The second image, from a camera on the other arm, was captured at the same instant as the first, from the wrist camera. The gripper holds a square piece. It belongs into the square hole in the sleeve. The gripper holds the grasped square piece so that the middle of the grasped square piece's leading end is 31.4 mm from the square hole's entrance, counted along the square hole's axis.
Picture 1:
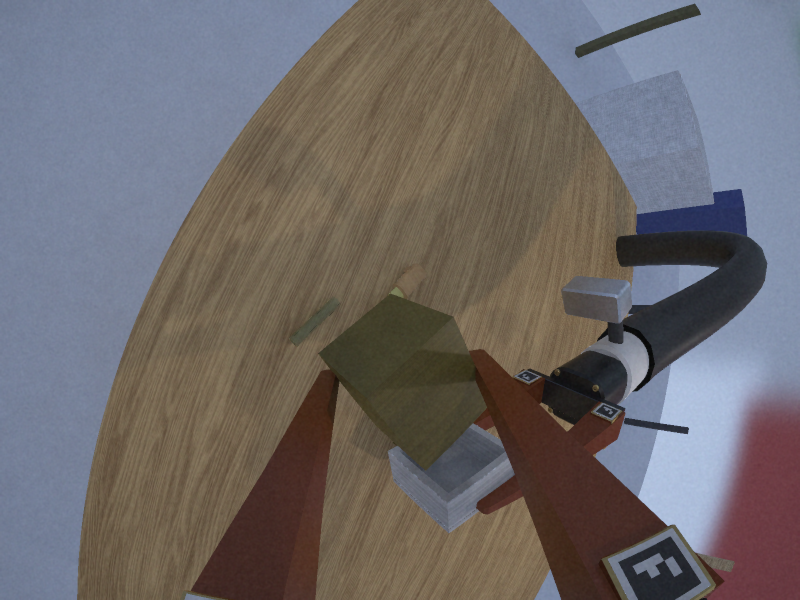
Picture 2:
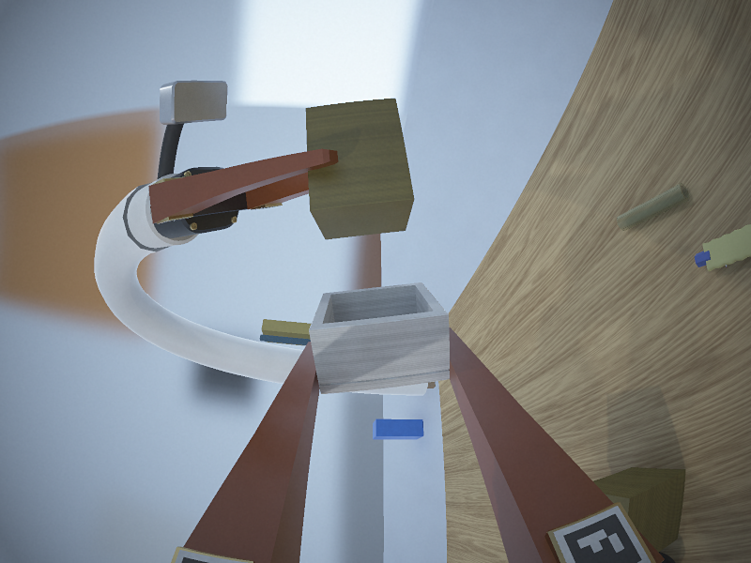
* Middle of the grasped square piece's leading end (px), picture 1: x=430, y=415
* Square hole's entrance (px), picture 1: x=452, y=451
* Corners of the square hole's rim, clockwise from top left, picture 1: x=398, y=450, x=455, y=418, x=506, y=450, x=448, y=493
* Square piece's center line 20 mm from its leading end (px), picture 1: x=412, y=387
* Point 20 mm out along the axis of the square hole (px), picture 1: x=450, y=422
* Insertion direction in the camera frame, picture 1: [0.12, 0.94, 0.31]
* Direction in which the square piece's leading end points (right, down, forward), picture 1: [0.42, 0.77, 0.48]
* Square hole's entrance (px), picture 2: x=375, y=301
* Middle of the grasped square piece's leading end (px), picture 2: x=364, y=221
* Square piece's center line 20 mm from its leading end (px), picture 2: x=359, y=179
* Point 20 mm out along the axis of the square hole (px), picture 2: x=370, y=252
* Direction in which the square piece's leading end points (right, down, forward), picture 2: [0.11, 0.98, -0.16]
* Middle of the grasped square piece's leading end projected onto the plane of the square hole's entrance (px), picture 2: x=371, y=294
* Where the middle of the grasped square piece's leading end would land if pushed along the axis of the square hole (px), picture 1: x=434, y=464

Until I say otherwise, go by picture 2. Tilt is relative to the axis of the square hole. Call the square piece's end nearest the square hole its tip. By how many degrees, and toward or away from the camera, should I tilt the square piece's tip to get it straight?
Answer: 22 degrees, away from the camera.

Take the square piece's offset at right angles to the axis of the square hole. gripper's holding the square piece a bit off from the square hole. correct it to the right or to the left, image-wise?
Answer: to the right

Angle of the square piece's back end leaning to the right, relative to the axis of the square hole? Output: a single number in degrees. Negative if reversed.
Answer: 0

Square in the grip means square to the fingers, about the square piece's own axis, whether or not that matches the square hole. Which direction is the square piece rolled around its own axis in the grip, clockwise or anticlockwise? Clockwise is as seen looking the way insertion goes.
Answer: Anticlockwise

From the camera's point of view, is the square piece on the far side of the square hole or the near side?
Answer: The far side

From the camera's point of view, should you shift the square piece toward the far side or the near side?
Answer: The near side

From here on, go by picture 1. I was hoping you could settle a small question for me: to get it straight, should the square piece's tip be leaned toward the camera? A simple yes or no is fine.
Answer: Yes

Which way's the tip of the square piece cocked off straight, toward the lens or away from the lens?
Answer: Away
